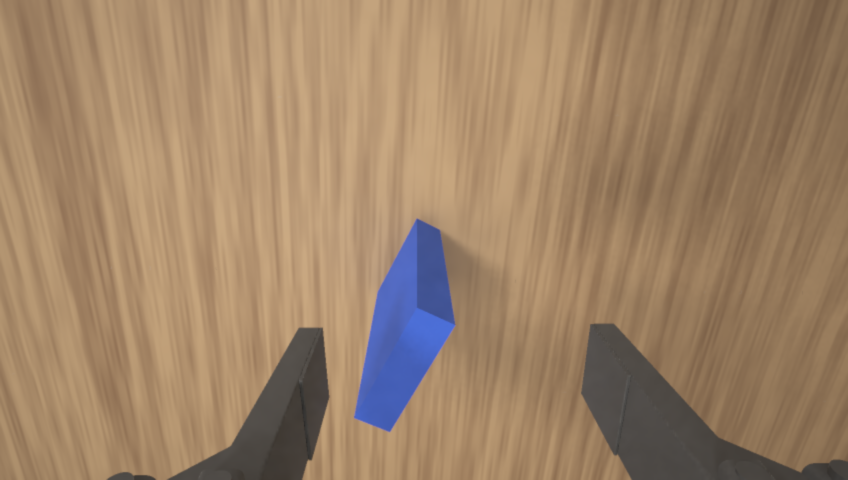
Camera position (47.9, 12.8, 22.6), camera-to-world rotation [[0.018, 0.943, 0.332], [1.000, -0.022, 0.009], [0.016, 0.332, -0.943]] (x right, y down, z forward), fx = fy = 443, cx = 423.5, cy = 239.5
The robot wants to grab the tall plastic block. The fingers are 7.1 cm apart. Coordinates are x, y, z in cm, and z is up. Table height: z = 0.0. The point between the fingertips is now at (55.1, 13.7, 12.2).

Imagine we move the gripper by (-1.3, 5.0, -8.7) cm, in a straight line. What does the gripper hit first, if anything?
The tall plastic block

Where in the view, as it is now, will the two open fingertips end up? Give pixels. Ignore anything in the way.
(472, 221) and (629, 219)

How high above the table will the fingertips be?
3.5 cm

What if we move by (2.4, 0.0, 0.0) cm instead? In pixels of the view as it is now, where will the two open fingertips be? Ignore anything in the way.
(334, 434) and (576, 430)

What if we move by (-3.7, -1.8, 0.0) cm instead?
(238, 236) and (527, 232)

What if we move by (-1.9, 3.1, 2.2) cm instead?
(446, 344) and (777, 340)
